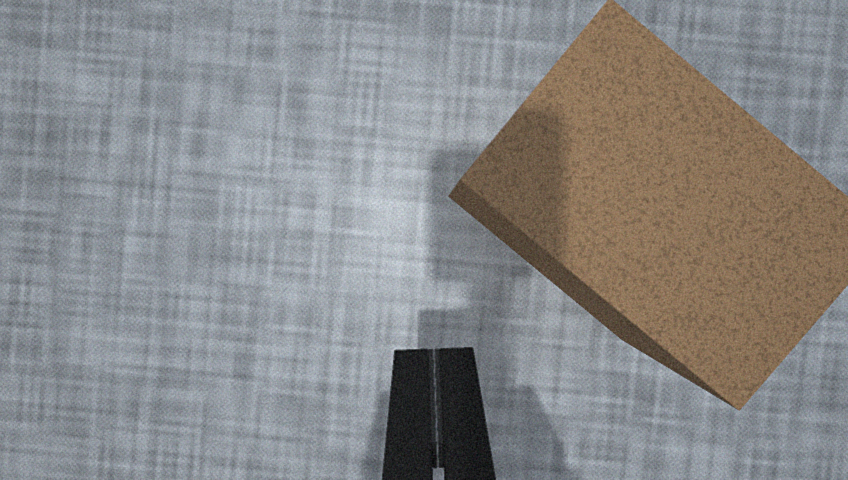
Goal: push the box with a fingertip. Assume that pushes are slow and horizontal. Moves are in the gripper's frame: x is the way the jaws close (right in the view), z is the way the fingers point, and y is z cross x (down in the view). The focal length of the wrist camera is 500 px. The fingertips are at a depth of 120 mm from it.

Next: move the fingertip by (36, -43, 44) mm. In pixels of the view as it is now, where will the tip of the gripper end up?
(579, 101)

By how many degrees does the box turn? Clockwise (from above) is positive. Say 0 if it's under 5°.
33
